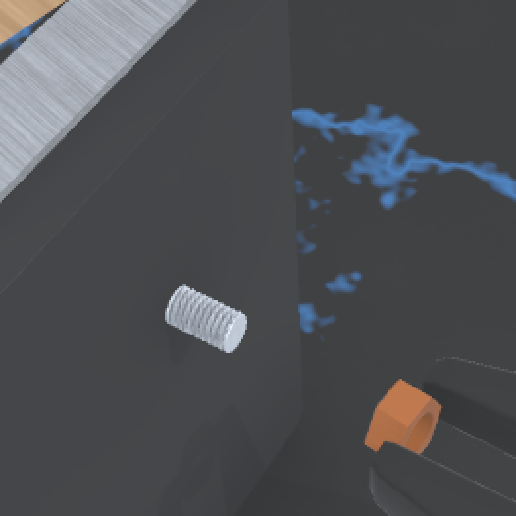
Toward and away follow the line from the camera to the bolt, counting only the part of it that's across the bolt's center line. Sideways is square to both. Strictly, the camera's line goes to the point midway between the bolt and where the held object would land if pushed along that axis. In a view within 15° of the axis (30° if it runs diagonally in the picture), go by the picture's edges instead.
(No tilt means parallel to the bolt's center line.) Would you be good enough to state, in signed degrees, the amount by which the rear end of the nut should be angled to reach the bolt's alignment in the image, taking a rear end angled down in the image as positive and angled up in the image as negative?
-5°

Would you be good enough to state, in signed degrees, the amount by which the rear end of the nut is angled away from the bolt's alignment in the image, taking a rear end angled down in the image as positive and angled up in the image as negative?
+5°

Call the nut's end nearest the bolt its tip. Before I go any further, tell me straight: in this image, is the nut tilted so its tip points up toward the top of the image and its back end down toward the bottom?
Yes

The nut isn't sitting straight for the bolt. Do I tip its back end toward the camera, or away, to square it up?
Away

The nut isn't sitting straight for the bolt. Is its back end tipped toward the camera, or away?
Toward

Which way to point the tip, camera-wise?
Toward the camera.

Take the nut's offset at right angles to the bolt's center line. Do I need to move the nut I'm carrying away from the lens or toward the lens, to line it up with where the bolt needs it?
I need to move it toward the lens.

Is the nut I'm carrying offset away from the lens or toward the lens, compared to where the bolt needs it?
It's offset away from the lens.

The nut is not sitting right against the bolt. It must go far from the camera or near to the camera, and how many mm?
Near to the camera, by 1 mm.

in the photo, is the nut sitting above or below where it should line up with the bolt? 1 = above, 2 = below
2
